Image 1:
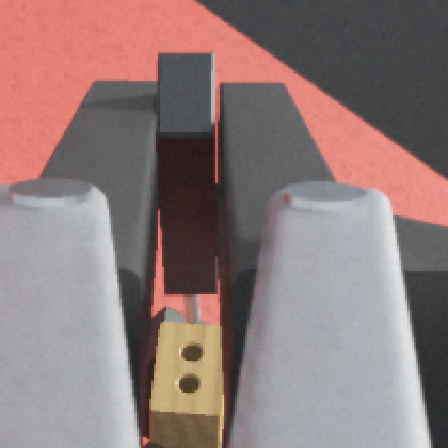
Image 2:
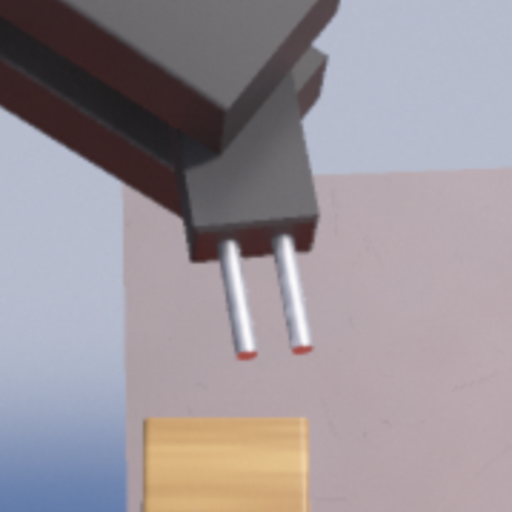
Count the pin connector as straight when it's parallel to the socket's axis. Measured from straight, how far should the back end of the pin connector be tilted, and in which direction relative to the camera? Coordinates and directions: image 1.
8.7°, away from the camera

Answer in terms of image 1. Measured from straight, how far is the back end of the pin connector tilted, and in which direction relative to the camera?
8.7°, toward the camera

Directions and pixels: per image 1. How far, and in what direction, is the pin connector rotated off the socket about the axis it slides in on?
4.3 degrees counterclockwise

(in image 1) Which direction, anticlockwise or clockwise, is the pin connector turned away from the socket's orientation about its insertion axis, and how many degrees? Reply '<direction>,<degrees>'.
anticlockwise,4.3

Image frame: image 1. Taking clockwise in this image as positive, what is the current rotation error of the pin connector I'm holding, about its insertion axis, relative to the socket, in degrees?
-4.3°

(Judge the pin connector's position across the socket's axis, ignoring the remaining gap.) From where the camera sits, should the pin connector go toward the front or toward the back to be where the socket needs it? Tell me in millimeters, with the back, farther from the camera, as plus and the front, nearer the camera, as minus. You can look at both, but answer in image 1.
-3 mm

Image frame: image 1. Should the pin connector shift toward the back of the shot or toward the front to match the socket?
Toward the front

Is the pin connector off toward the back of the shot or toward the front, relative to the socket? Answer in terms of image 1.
Toward the back
